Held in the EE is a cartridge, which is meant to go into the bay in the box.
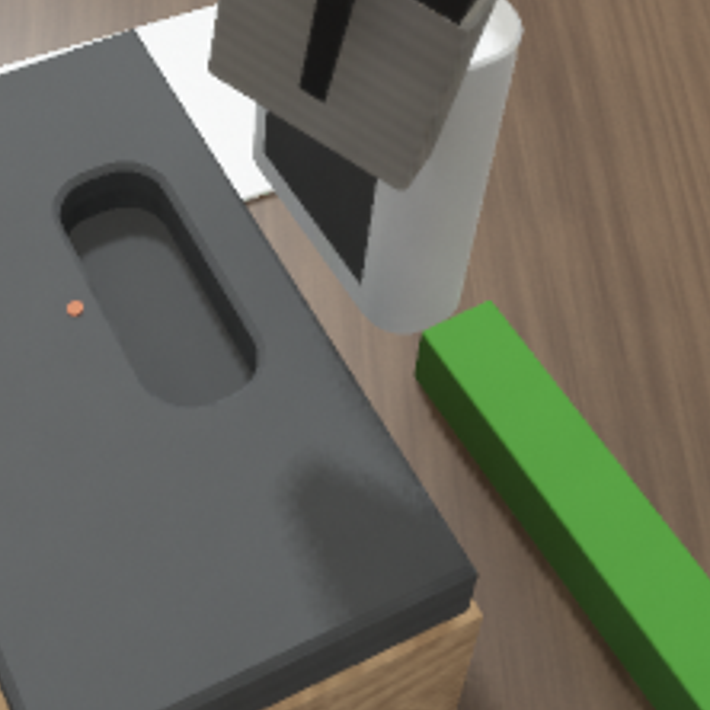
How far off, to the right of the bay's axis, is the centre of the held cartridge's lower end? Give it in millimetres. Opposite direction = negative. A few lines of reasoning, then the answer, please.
Bottom at [352, 222], bay at [155, 278]
Gap along the axis ≈ 1.4 mm
Pushed straight in, it lands at [352, 228]
Its miss has a component of 195.4 px right
Scale that way ≈ 7.87 px/mm
Offset = 195.4 / 7.87 = 24.8 mm
Final answer: 24.8
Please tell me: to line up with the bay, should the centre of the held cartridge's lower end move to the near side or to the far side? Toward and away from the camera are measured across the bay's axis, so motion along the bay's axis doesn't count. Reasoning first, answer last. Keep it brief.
Bottom at [352, 222], bay at [155, 278]
Gap along the axis ≈ 1.4 mm
Pushed straight in, it lands at [352, 228]
Its miss has a component of 55.0 px to the far side
Scale that way ≈ 6.31 px/mm
Offset = 55.0 / 6.31 = 8.7 mm
Final answer: near side
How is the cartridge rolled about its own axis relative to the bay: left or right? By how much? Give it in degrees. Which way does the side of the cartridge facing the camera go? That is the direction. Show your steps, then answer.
Across its bottom, its midline runs from [311, 239] to [393, 204]
Matched to the bay, that would run from [310, 238] to [394, 206]
So it's rolled about 3° right
Final answer: right, 3°
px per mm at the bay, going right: 8.0
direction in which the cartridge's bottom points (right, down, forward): [-0.03, 0.63, 0.78]
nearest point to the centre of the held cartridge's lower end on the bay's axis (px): [155, 271]
